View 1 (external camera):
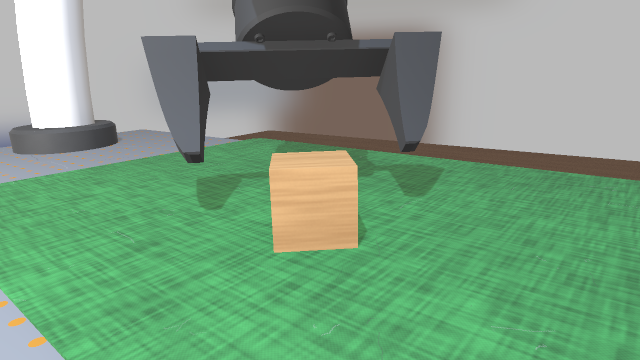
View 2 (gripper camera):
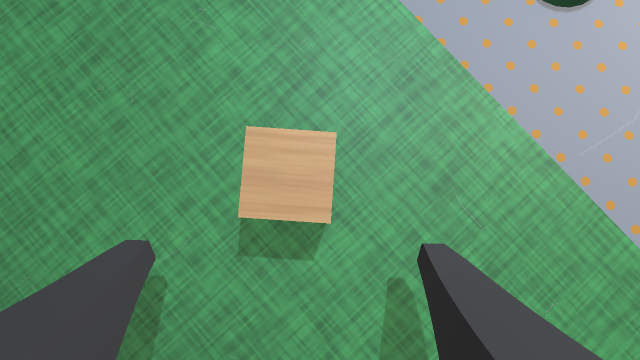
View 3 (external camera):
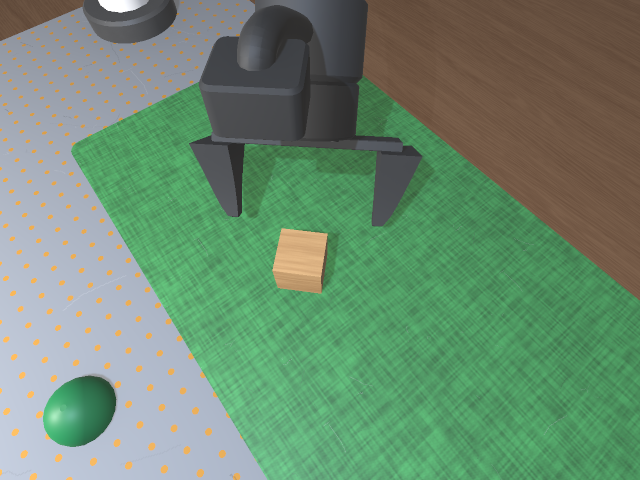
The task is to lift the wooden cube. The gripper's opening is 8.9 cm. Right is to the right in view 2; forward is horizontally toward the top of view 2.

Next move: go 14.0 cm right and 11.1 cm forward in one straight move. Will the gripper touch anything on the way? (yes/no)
yes
